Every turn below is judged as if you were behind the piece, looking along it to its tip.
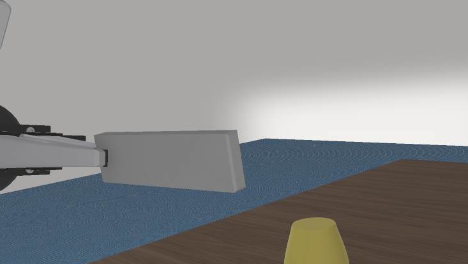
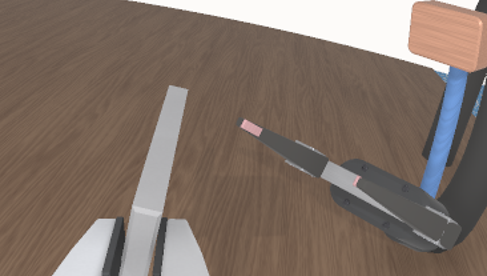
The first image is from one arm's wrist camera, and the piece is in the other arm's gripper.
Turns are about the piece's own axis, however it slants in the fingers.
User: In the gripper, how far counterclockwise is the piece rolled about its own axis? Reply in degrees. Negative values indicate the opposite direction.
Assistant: -13.8
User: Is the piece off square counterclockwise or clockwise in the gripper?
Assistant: clockwise
